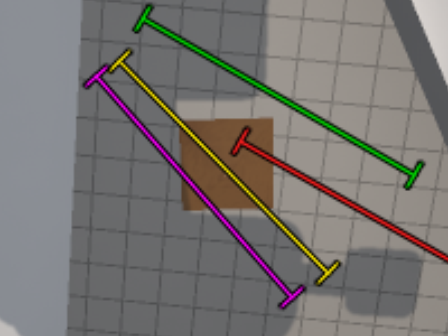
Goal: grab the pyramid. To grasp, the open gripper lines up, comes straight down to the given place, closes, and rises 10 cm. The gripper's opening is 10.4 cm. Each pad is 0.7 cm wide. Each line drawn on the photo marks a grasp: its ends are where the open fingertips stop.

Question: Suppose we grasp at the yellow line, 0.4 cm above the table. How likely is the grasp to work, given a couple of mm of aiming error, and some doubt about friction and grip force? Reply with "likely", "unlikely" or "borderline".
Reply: unlikely
